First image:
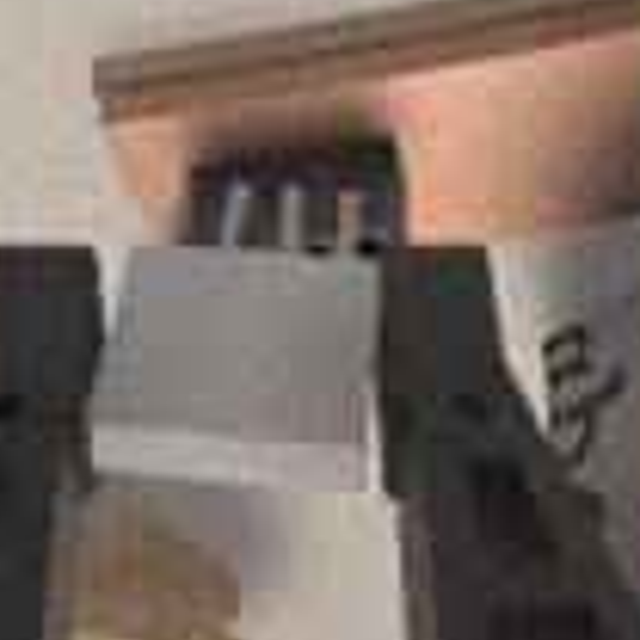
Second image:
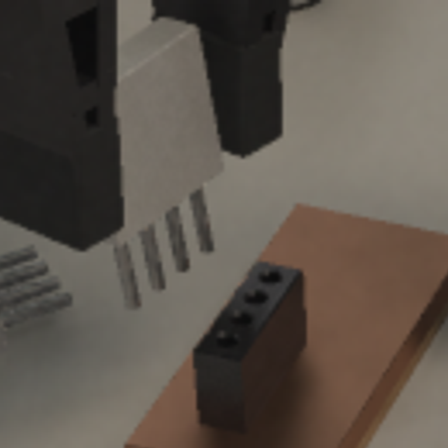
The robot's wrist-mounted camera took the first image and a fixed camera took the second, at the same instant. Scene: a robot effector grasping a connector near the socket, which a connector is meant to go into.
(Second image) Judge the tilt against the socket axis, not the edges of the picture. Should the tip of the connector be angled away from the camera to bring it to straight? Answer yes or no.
yes

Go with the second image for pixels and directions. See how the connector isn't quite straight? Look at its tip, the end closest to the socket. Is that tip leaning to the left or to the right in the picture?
Right

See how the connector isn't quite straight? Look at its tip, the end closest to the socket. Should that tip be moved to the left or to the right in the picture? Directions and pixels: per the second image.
Left

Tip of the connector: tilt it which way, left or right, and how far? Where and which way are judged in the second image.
6° to the left

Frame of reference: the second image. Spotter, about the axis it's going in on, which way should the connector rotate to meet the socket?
Counterclockwise

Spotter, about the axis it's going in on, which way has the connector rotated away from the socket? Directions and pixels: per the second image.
Clockwise

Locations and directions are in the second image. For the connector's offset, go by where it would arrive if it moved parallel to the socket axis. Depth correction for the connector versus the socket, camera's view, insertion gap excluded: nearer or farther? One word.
nearer

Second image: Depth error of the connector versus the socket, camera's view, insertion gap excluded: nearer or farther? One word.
farther

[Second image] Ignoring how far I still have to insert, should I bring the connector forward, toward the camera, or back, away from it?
I should bring it forward.

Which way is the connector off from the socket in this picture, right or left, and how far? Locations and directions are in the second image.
Left, 10.0 mm

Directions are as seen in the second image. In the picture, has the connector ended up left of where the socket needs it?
Yes
